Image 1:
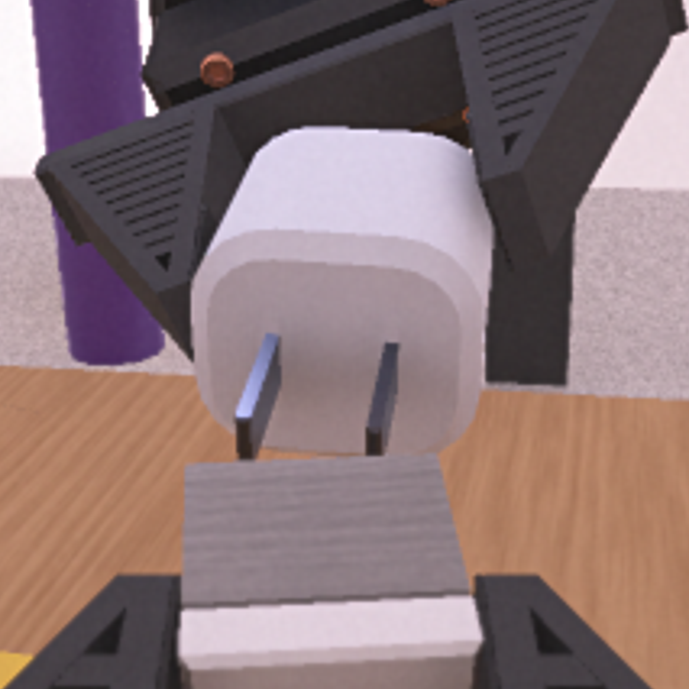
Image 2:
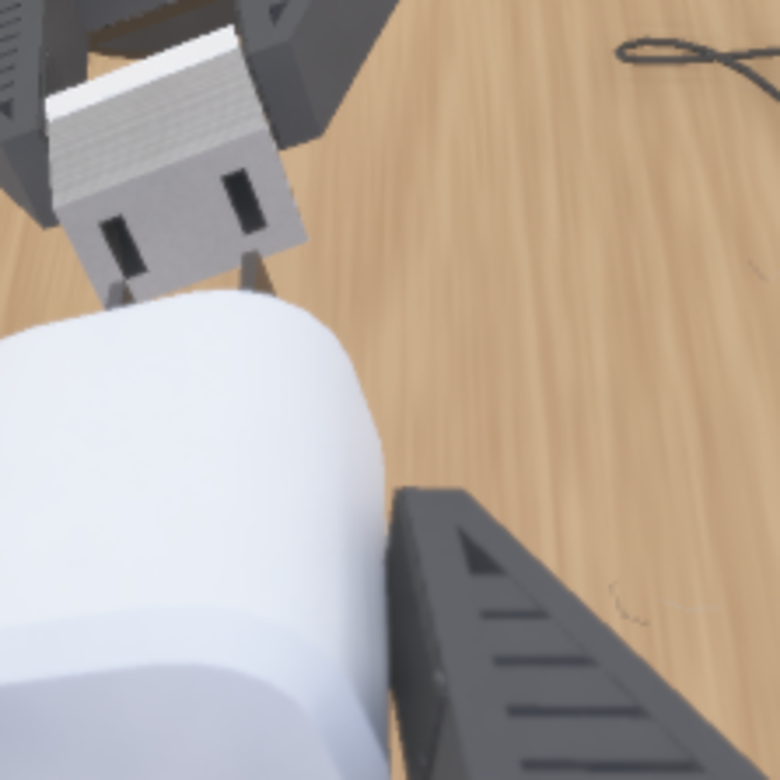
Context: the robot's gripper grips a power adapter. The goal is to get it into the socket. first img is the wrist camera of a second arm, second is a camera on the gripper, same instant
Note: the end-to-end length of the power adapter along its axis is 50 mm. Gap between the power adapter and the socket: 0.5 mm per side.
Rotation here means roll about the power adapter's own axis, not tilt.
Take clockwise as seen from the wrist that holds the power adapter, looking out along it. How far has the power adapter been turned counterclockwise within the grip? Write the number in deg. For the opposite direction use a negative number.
21
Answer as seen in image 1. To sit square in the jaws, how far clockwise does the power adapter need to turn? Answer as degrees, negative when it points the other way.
-21
